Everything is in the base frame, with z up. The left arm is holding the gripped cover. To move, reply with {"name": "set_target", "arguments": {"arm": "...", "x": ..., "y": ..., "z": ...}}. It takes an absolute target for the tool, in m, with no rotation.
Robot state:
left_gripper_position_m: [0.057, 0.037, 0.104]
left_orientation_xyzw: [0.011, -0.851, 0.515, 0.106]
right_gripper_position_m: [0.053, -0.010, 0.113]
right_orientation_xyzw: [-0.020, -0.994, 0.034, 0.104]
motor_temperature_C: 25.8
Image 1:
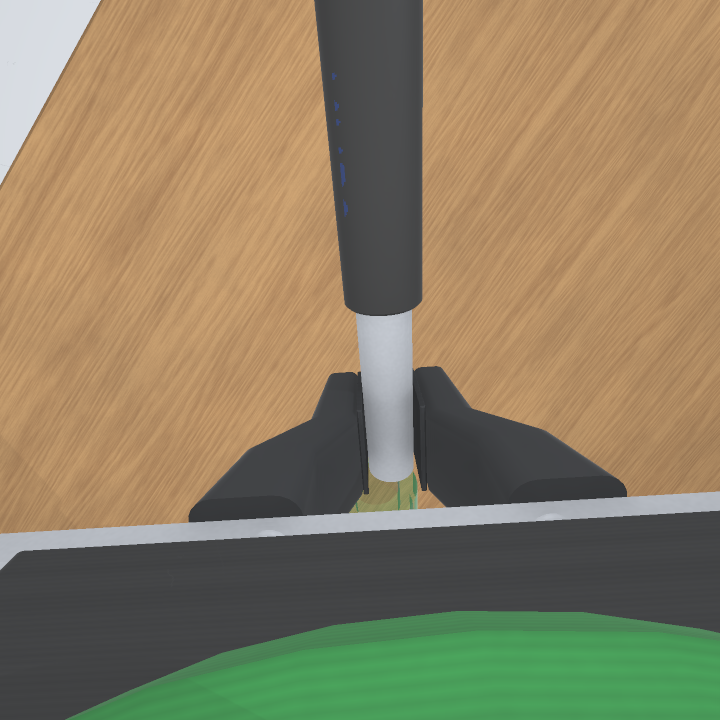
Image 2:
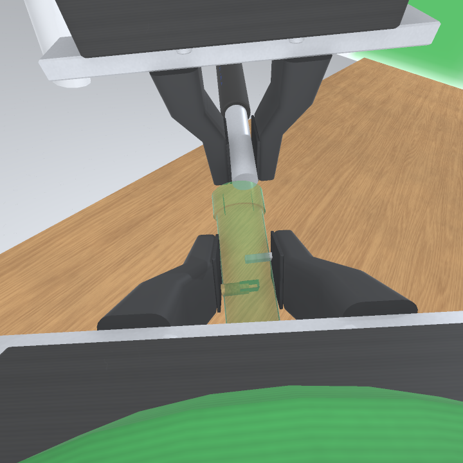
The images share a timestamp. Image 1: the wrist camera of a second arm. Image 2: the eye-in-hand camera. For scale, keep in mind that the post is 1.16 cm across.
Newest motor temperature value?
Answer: 25.8 C
